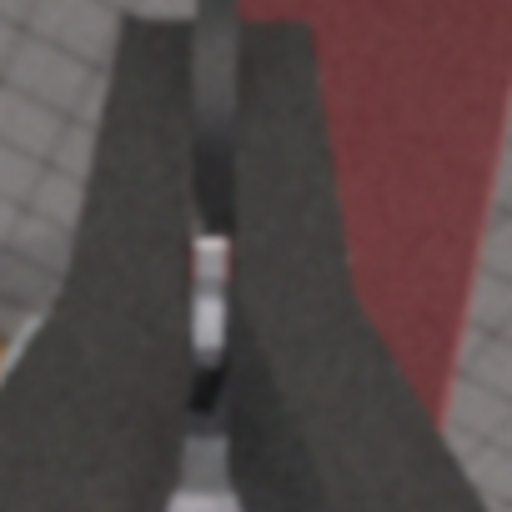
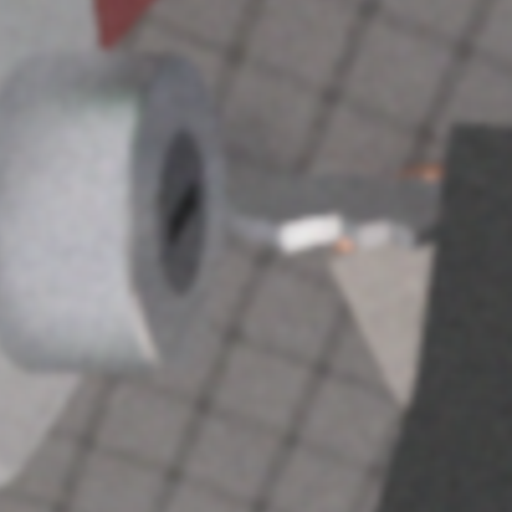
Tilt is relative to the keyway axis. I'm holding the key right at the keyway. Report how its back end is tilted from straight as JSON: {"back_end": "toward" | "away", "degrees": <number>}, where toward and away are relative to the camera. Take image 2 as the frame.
{"back_end": "away", "degrees": 3.2}

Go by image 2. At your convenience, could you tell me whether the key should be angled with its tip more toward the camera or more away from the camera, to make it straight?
Away

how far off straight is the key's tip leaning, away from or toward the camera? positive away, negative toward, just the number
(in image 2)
-3.2°
